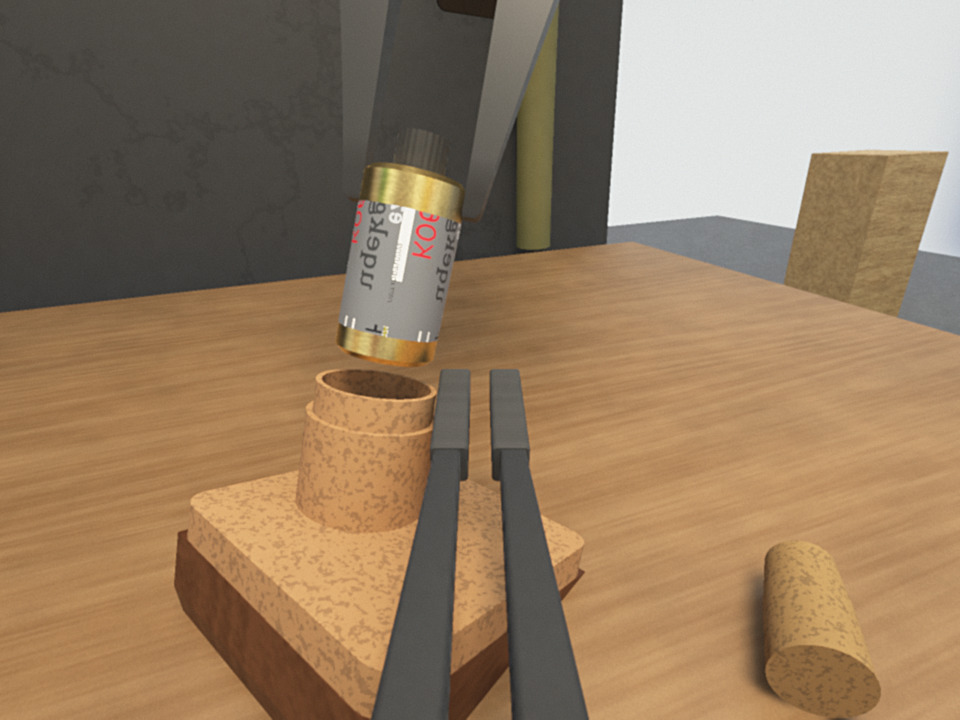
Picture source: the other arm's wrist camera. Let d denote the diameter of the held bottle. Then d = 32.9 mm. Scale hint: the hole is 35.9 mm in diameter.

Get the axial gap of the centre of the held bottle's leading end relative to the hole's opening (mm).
9.2 mm

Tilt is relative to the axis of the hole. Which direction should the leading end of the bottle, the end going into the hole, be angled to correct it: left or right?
right

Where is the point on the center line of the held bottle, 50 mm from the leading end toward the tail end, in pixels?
(412, 204)

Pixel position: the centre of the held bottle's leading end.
(384, 355)

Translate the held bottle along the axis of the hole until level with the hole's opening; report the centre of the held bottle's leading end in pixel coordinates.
(380, 381)

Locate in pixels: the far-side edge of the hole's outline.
(379, 371)

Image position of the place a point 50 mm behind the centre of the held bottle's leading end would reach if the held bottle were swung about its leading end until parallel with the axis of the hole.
(405, 202)

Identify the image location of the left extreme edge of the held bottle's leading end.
(340, 347)

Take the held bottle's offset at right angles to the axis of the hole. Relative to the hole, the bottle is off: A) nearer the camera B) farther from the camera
B

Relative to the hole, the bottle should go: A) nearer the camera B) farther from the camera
A

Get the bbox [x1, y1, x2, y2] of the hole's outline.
[321, 370, 430, 399]

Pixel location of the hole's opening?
(377, 383)
